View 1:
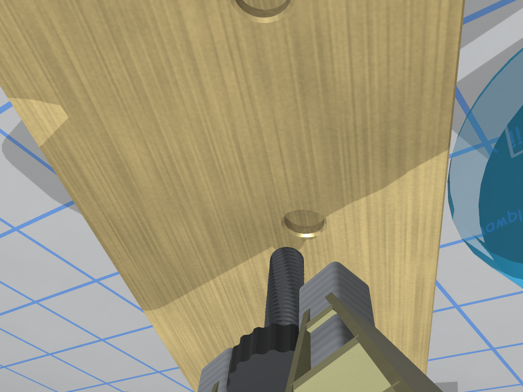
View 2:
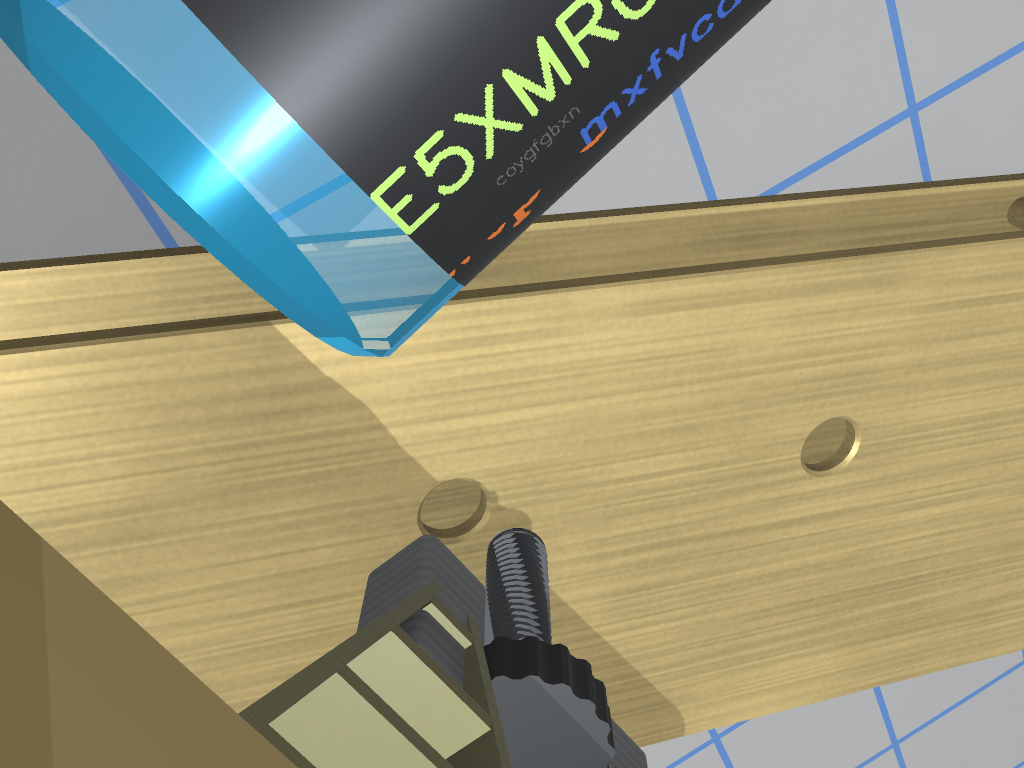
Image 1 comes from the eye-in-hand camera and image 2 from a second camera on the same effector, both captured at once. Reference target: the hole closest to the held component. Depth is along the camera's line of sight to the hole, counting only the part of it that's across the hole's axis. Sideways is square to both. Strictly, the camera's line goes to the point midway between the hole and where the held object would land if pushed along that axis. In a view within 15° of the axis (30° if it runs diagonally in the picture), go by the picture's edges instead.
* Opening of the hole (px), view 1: [304, 224]
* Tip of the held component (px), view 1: [286, 260]
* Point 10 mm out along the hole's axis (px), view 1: [301, 261]
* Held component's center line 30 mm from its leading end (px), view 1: [283, 354]
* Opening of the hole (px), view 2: [455, 511]
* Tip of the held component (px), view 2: [516, 552]
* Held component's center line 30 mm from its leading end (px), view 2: [517, 698]
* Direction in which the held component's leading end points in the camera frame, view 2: [0.00, -0.38, 0.92]
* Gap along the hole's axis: 5.1 mm
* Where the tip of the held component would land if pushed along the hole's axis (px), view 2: [503, 530]
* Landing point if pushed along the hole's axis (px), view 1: [288, 242]

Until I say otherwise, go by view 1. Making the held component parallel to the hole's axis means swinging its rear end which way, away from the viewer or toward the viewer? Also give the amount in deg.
Away, 21 degrees

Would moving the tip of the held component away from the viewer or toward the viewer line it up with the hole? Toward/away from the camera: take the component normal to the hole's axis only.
Toward

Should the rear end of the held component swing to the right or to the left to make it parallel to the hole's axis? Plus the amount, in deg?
Left, 2 degrees

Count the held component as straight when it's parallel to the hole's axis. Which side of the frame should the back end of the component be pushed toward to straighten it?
Left

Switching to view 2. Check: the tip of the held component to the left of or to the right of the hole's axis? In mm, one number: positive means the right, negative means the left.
4.2

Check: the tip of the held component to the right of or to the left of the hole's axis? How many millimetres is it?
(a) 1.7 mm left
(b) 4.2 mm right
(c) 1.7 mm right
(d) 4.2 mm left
b

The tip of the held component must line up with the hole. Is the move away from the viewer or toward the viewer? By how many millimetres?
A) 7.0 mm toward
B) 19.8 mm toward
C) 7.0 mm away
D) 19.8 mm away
A

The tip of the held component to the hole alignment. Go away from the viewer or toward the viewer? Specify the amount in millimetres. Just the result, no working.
Toward, 7.0 mm
